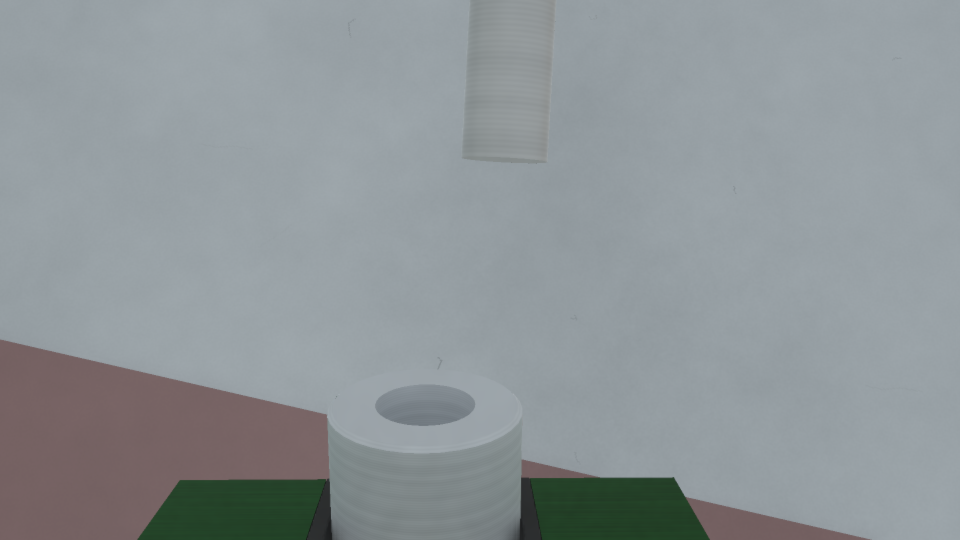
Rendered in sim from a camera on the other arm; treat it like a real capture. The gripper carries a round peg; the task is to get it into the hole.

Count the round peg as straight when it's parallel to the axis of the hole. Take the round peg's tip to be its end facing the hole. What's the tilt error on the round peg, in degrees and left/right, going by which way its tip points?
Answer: 3° left
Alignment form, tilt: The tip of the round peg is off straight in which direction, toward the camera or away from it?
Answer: The tip is off straight by 14° toward the camera.
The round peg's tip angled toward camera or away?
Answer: toward
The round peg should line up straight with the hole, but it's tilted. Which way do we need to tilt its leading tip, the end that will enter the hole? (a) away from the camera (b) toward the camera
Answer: a
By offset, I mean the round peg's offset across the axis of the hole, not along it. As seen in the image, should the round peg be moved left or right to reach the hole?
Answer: Left
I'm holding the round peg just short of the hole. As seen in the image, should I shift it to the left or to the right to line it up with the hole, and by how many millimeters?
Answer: To the left, 5.9 mm
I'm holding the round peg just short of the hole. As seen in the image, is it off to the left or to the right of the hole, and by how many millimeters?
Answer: To the right, 5.9 mm
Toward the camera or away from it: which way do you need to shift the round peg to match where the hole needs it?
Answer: Away
